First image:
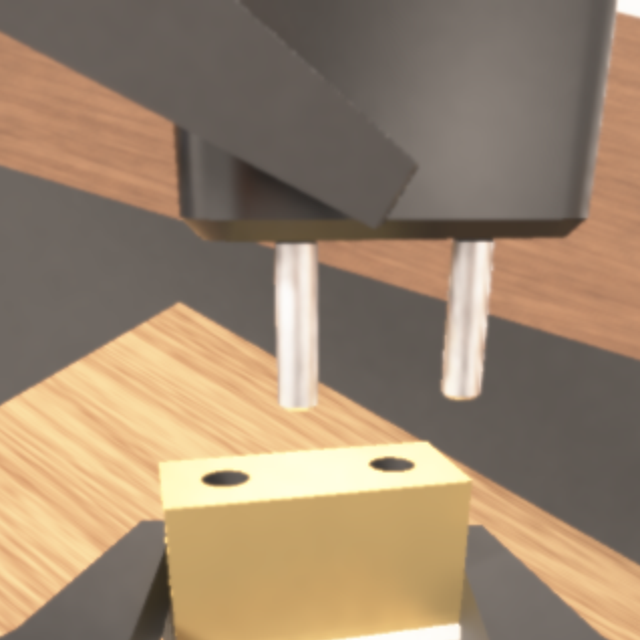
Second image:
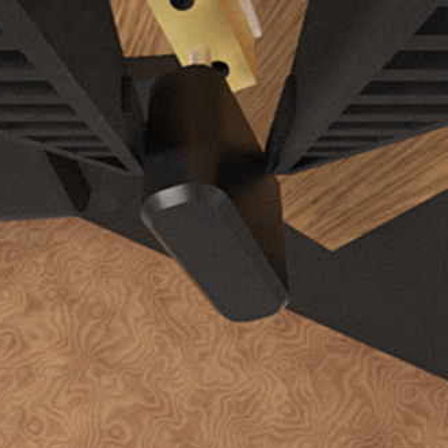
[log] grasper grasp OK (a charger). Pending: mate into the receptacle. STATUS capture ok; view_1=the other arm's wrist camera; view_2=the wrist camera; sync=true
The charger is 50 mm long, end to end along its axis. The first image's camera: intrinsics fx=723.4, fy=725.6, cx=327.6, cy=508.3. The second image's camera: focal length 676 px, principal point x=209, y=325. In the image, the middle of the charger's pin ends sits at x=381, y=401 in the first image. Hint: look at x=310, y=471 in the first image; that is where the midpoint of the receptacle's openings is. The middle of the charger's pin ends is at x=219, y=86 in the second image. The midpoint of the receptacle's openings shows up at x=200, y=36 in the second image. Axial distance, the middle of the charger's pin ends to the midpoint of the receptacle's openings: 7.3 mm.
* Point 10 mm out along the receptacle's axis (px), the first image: x=310, y=382
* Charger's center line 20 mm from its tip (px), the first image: x=388, y=205
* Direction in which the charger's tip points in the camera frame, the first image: [0.00, 0.92, 0.40]
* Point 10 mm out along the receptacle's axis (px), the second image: x=200, y=66
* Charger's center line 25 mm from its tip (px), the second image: x=220, y=168
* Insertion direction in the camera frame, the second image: [0.00, -0.85, 0.53]
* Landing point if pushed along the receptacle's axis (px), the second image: x=218, y=65
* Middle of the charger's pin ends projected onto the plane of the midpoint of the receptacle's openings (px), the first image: x=379, y=463

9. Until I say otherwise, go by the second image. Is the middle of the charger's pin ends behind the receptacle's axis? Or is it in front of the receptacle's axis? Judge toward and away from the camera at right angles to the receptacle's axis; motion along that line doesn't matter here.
Behind

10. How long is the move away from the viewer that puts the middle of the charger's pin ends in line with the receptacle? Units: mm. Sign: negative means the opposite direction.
-7

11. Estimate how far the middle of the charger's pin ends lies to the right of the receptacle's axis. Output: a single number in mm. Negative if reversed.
4

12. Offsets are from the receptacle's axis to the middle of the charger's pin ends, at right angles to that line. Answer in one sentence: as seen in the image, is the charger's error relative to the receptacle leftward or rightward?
Its error is rightward.

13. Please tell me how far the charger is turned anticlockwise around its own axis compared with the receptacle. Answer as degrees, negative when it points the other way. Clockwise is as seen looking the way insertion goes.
1

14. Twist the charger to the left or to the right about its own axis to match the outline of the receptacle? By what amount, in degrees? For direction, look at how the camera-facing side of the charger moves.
Right, 1°

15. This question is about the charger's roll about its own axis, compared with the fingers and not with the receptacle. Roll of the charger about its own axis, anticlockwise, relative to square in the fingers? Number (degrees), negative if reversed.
24

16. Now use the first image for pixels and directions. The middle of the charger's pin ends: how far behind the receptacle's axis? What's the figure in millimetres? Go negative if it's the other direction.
3

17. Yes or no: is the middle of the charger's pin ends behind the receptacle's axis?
Yes
